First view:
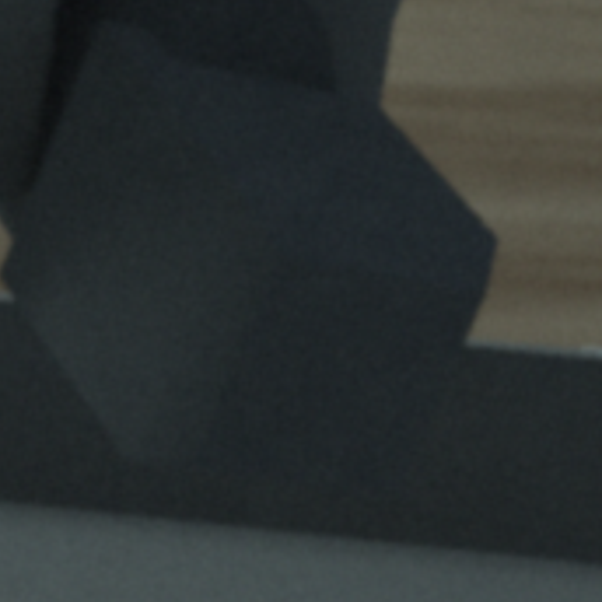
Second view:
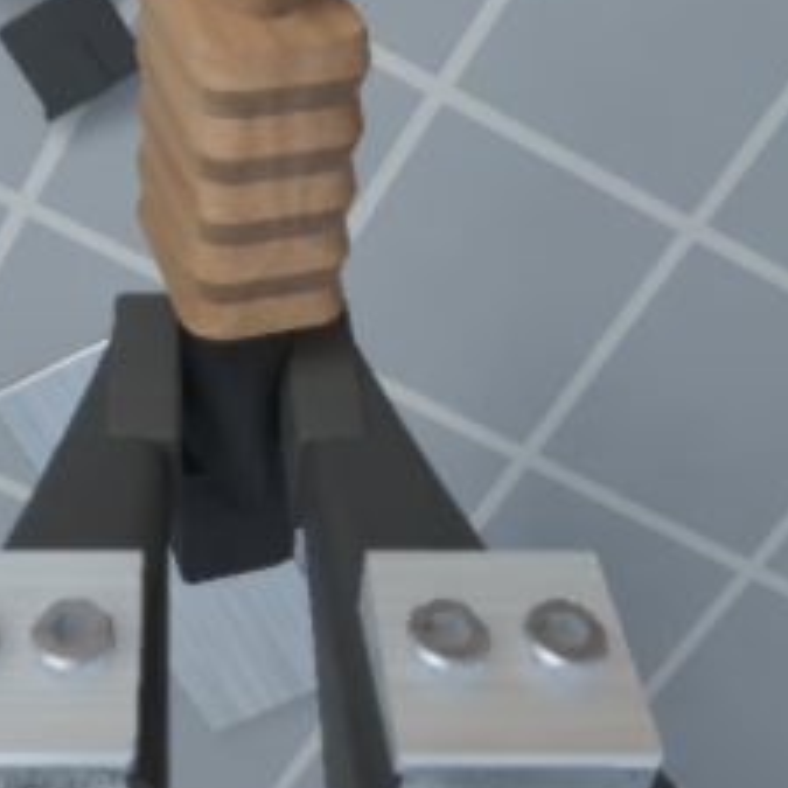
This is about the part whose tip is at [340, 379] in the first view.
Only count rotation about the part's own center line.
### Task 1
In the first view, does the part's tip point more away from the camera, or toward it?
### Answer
Toward

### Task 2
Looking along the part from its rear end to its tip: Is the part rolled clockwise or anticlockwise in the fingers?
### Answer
Anticlockwise

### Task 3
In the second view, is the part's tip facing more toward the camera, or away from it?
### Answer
Away
